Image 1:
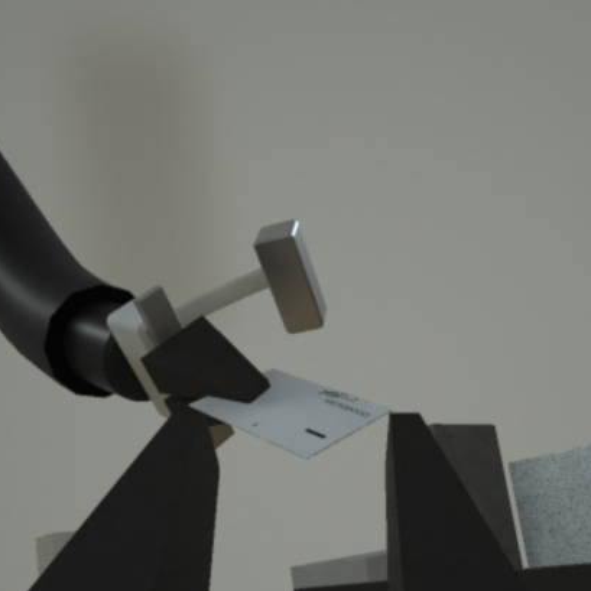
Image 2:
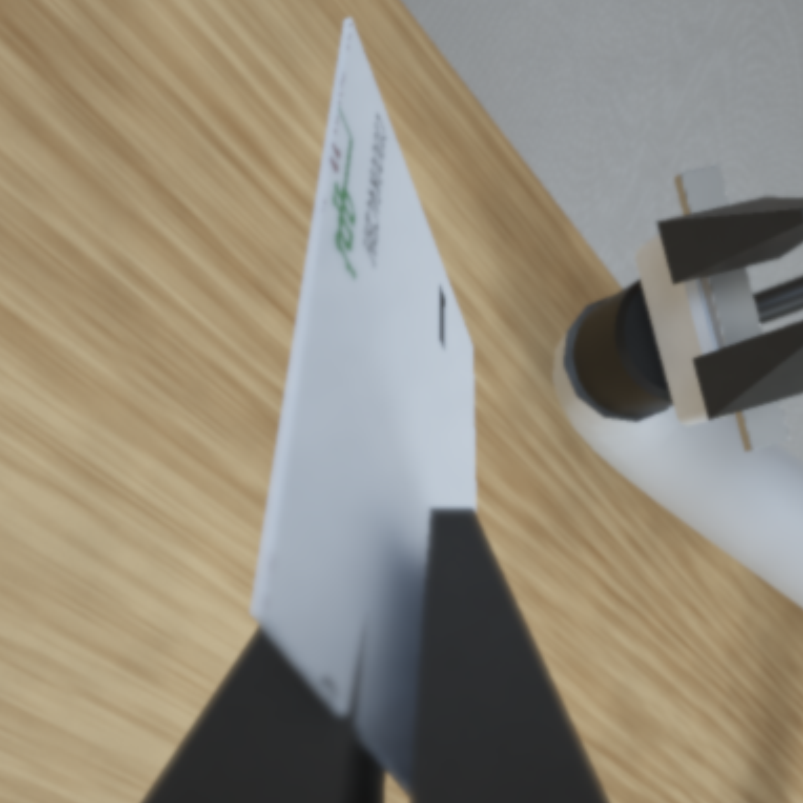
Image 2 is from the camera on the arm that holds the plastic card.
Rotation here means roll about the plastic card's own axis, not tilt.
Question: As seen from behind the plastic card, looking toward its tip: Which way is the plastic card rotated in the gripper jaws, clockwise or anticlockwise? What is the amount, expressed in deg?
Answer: Anticlockwise, 15 degrees

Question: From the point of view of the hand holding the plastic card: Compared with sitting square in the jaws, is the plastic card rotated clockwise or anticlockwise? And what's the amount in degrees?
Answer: Anticlockwise, 15 degrees
